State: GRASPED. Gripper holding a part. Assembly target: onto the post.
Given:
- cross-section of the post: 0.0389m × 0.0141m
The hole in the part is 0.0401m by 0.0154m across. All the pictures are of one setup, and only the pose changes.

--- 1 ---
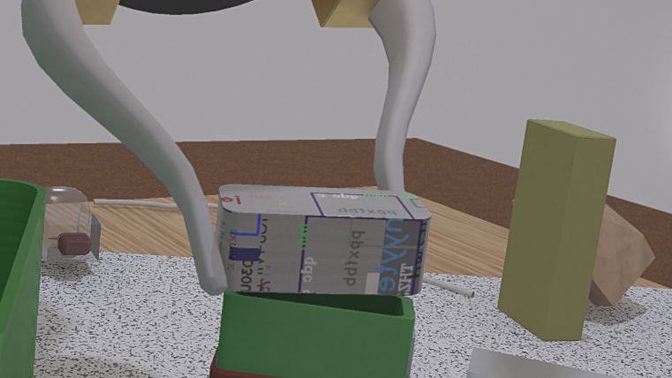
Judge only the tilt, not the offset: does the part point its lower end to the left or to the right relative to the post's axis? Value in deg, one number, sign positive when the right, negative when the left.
1
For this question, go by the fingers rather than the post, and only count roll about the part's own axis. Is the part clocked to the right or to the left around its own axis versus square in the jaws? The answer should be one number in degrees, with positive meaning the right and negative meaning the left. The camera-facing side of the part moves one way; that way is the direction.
-19
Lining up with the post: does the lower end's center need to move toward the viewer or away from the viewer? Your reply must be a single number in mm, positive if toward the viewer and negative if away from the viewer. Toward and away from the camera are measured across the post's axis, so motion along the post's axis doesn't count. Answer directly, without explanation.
2.4
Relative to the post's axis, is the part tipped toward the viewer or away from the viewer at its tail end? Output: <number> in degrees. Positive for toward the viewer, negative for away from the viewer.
5

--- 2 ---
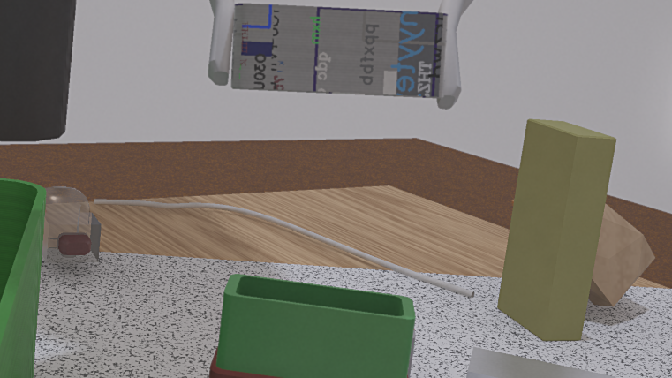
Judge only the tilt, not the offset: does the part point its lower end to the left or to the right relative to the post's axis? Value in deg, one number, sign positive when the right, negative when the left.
4
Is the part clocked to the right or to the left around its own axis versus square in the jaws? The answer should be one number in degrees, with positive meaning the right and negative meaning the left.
0
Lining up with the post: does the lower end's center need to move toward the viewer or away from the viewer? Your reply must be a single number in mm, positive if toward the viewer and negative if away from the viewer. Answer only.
4.4
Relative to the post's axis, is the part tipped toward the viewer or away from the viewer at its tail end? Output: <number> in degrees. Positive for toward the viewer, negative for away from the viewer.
-6

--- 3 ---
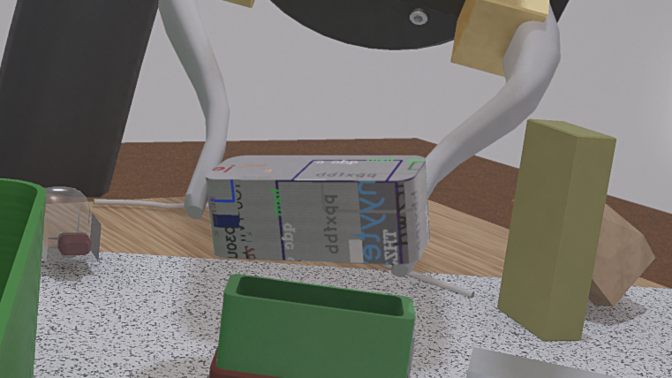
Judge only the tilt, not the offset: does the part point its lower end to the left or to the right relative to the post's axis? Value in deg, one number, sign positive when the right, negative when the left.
11
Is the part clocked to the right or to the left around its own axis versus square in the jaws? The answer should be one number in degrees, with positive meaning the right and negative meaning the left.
-13
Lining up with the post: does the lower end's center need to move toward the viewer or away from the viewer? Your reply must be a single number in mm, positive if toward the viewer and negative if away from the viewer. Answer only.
-2.5
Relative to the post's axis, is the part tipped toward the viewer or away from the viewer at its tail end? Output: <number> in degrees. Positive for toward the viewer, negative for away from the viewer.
4

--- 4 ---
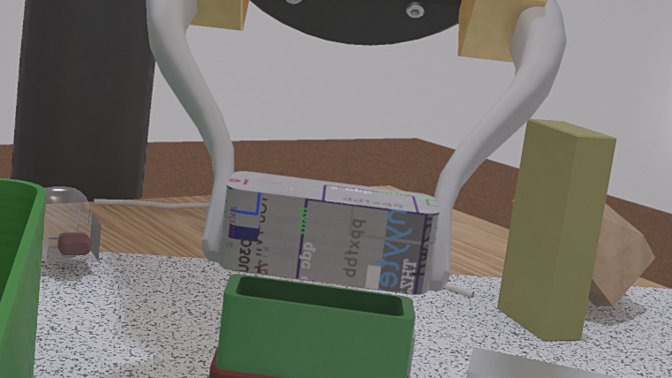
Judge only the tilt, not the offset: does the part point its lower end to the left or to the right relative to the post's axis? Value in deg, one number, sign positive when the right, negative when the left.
0
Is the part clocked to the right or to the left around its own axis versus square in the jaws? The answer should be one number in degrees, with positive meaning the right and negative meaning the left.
0
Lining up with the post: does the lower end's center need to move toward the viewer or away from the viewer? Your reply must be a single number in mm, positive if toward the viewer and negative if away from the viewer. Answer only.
0.0
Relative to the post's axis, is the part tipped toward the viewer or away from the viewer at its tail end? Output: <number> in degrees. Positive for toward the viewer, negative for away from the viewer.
0

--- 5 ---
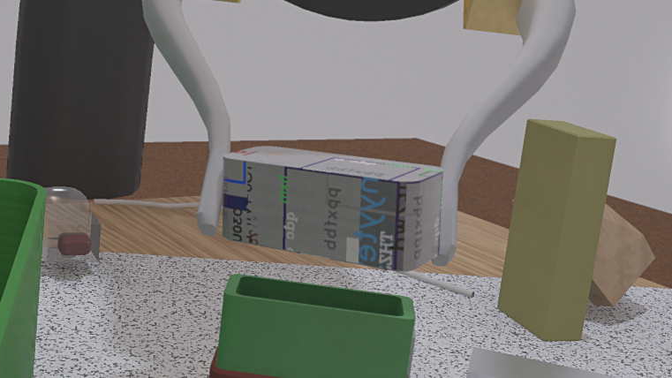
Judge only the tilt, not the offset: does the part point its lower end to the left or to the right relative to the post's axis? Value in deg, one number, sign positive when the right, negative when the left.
5
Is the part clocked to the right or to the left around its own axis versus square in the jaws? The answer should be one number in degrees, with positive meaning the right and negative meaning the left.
-27
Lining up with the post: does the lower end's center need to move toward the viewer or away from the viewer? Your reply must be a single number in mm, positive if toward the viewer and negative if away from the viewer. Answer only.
-6.4
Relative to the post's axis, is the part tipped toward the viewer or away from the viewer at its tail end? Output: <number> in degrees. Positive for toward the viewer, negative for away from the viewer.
0
